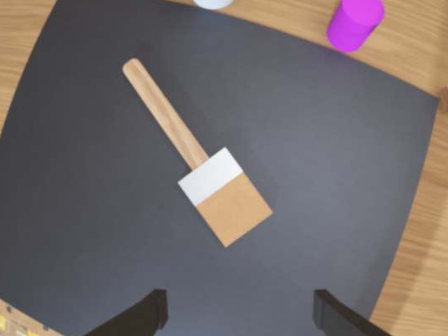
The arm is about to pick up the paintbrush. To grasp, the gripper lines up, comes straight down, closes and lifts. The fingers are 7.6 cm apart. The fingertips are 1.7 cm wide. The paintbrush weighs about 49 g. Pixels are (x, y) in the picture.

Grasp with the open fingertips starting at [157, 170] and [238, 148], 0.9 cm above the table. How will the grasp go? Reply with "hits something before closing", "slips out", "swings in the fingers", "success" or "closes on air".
success
